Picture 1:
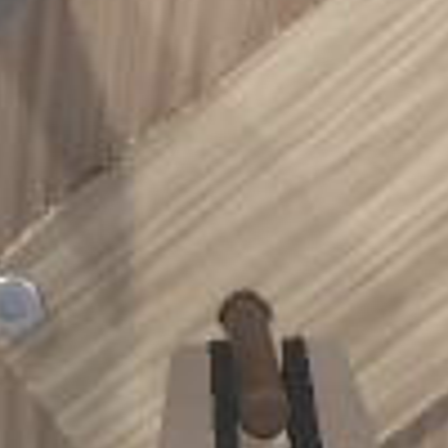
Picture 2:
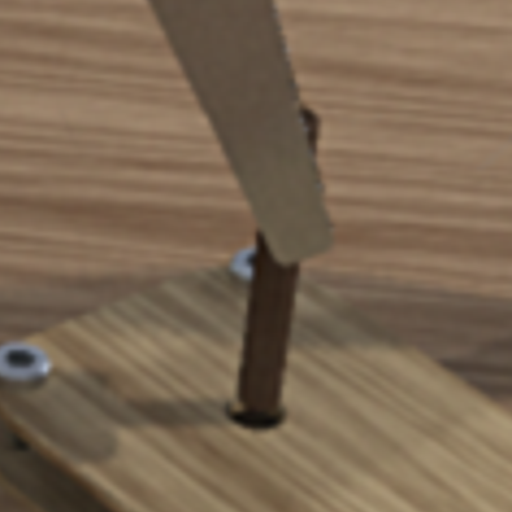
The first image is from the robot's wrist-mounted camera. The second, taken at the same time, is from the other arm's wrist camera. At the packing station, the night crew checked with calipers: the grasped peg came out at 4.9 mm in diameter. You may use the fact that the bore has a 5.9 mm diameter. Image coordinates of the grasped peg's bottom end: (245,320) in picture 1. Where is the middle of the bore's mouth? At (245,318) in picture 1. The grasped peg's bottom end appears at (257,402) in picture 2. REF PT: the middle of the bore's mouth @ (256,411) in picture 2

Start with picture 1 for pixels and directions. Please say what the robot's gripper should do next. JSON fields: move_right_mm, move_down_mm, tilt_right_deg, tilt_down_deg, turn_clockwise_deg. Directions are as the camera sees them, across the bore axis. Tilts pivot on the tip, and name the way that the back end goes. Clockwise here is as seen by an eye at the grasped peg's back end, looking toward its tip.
{"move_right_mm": 0.0, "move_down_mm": 0.1, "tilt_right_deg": 0, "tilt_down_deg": 0, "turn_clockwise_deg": 0}
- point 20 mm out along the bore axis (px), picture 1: (256,366)
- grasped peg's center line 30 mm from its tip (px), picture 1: (261,399)
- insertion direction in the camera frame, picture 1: [-0.10, -0.15, 0.98]
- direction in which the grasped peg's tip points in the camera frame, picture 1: [-0.10, -0.15, 0.98]
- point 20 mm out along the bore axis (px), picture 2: (277,254)
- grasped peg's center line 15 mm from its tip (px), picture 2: (273,284)
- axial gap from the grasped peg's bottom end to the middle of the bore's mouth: 1.2 mm
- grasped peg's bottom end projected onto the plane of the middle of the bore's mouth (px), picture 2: (256,411)
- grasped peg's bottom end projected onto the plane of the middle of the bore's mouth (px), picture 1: (245,317)
